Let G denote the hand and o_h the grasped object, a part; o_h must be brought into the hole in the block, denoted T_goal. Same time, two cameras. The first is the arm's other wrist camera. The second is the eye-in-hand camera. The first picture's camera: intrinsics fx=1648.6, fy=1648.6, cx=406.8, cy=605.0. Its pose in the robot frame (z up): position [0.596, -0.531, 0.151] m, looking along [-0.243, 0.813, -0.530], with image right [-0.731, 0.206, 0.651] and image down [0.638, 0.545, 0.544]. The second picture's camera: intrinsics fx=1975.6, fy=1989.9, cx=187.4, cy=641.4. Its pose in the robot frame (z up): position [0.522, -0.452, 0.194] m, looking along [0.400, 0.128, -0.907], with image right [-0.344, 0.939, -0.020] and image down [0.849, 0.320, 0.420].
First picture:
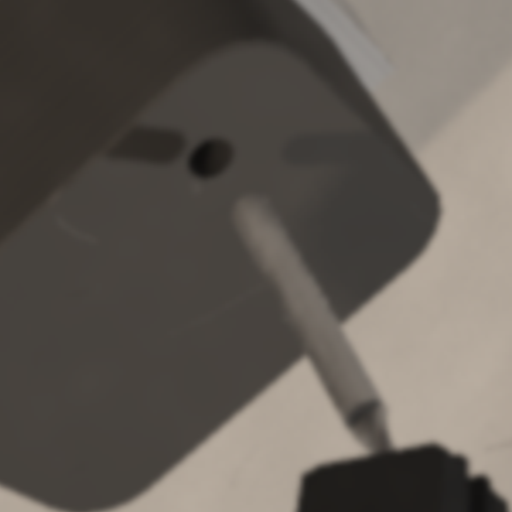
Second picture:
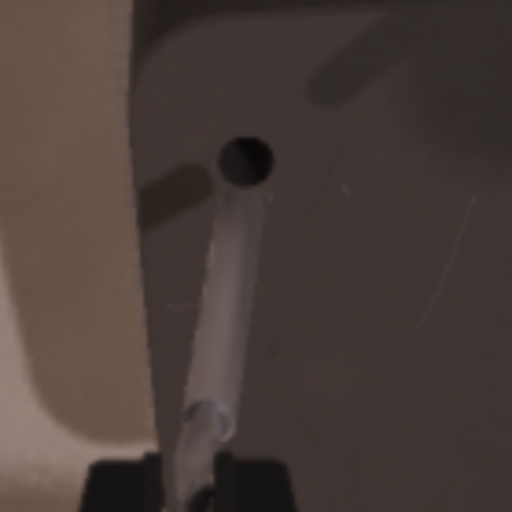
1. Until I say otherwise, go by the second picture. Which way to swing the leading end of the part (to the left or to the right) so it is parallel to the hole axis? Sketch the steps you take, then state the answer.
Leading end at (240, 207)
30 mm back along its center line: (202, 463)
If it were straight, that would be at (250, 464)
The difference has a component of 48.2 px to the left
At about 16.38 px/mm, that's 48.2 / 16.38 = 2.9 mm
Its tail end leans asin(2.9 / 30) = 6° that way, so its leading end points to the right
Answer: Left
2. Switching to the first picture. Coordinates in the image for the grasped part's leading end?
(249, 208)
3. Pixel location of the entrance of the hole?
(210, 158)
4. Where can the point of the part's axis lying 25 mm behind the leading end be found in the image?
(362, 410)
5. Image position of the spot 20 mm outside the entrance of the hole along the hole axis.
(306, 318)
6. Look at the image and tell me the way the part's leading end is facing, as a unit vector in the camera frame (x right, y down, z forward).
[-0.39, -0.74, 0.55]
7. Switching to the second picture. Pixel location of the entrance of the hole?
(246, 162)
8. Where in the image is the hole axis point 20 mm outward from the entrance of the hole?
(252, 311)
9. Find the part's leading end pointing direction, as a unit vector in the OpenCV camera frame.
[0.10, -0.68, 0.73]
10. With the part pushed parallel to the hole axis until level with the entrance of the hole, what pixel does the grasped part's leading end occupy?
(238, 153)
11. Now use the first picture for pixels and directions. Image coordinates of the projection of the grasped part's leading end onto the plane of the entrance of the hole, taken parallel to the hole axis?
(213, 149)
